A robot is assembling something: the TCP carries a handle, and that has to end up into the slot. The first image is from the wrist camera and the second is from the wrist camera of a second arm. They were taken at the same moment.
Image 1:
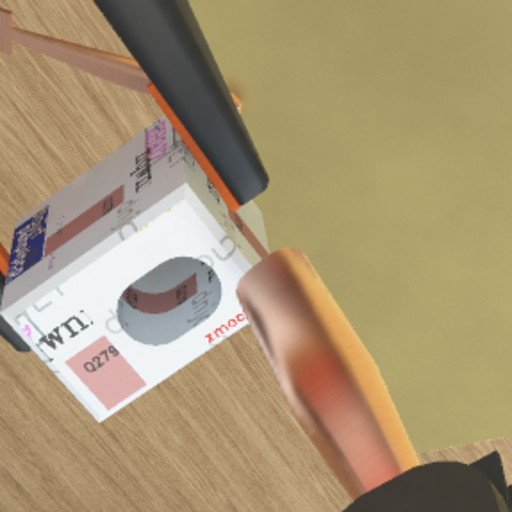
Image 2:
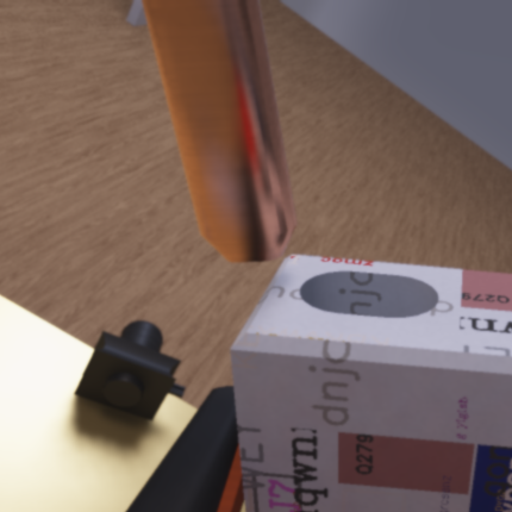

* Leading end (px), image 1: (267, 271)
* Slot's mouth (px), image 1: (169, 301)
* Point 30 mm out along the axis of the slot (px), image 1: (173, 392)
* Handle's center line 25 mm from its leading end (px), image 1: (300, 330)
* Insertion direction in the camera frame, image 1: [-0.09, -0.50, 0.86]
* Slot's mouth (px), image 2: (369, 293)
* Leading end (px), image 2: (254, 255)
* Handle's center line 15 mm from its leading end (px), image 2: (230, 141)
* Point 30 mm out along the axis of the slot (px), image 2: (376, 40)
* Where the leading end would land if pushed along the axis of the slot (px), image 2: (255, 268)
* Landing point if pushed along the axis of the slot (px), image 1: (266, 266)
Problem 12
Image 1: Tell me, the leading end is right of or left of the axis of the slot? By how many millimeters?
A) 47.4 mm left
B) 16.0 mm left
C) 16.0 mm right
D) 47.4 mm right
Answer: C
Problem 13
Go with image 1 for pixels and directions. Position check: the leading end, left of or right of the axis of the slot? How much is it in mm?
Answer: 16.0 mm right
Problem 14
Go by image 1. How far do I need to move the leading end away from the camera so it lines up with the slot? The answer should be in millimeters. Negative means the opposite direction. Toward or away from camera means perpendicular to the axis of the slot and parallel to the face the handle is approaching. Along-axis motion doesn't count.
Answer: 4.1
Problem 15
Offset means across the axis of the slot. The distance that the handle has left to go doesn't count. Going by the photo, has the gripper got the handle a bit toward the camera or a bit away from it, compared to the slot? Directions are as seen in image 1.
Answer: A bit toward the camera, 4.1 mm.
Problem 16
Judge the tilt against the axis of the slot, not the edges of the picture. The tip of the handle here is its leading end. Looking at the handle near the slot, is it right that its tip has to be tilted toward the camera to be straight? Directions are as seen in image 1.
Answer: Yes
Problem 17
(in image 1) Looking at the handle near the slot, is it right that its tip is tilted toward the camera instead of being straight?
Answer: No
